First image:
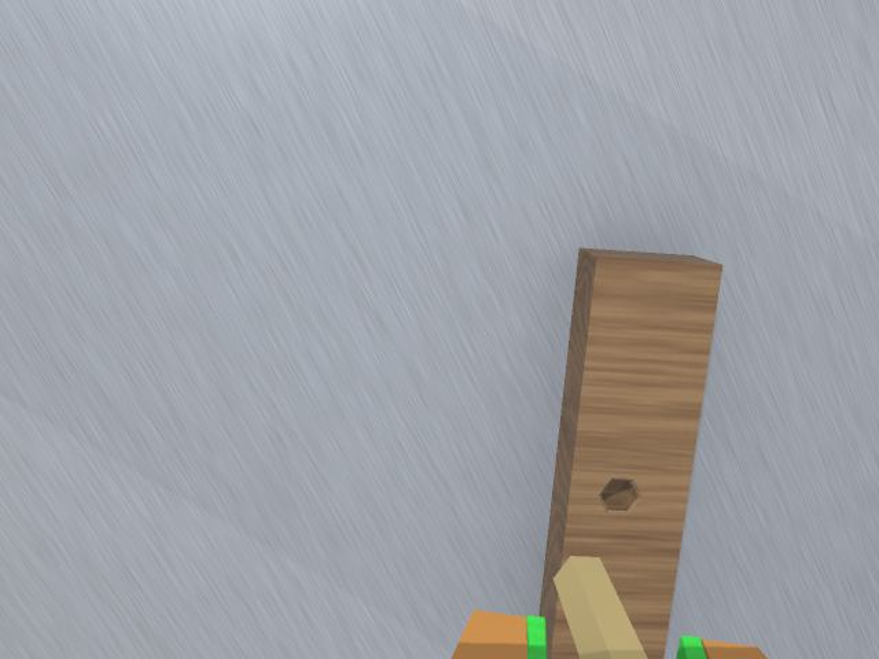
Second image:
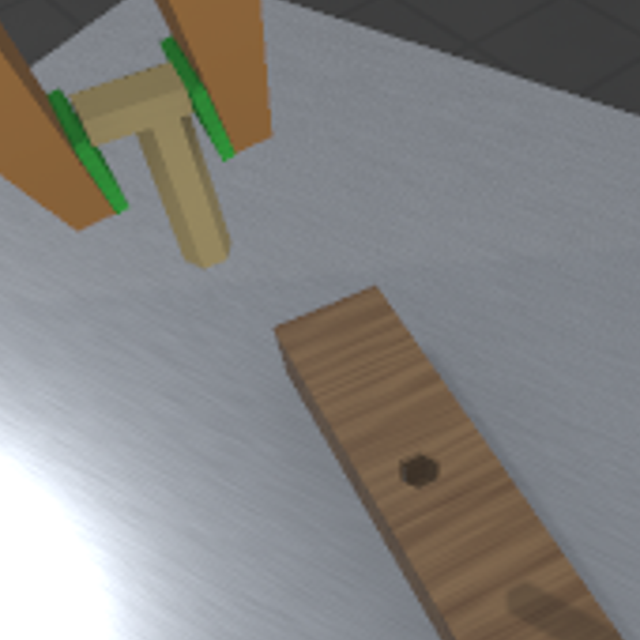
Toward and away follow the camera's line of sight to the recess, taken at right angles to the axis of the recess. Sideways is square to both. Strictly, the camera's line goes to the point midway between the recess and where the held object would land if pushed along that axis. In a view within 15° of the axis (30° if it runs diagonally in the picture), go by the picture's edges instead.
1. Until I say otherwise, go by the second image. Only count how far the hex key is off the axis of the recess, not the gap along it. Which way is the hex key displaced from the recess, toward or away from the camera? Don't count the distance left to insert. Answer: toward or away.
away

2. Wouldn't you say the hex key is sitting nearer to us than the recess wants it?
No

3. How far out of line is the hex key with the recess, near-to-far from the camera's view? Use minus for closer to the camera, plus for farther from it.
+10.0 mm

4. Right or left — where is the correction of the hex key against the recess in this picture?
Right

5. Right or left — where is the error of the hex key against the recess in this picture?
Left

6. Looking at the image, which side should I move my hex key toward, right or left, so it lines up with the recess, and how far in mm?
Right, 28.7 mm
